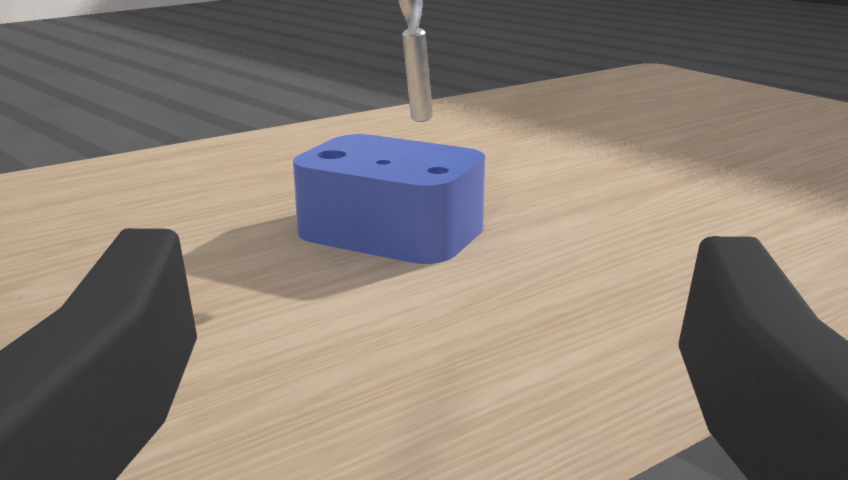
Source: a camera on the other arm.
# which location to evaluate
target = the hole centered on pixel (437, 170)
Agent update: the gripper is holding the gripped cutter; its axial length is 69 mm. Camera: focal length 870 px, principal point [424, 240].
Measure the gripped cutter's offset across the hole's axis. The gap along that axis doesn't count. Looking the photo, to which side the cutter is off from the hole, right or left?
Left
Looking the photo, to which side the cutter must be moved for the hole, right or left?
Right
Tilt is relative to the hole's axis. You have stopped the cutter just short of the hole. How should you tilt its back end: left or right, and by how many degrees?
Right, 5°
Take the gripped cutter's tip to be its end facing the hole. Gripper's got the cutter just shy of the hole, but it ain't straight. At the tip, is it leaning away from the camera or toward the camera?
Away
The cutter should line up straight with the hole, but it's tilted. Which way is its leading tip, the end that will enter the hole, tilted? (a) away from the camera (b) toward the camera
a
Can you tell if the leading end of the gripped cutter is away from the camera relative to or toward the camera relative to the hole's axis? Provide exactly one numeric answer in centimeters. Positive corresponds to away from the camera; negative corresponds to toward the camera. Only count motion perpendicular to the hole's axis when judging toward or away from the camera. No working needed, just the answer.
-0.71
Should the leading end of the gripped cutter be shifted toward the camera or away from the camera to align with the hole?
Away
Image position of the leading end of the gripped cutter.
[422, 118]
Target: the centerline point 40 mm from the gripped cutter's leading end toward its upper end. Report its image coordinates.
[410, 4]
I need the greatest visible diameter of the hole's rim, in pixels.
22 px
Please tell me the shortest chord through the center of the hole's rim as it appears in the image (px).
7 px
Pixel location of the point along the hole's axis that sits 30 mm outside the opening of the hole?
[438, 88]
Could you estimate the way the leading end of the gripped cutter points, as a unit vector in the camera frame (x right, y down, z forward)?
[0.09, 0.85, 0.52]
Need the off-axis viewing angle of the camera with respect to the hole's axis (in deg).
72°
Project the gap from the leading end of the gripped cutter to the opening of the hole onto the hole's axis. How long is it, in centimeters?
2.13 cm
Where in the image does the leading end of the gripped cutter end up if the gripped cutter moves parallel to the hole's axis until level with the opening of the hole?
[422, 176]
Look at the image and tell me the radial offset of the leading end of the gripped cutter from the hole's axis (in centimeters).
0.90 cm
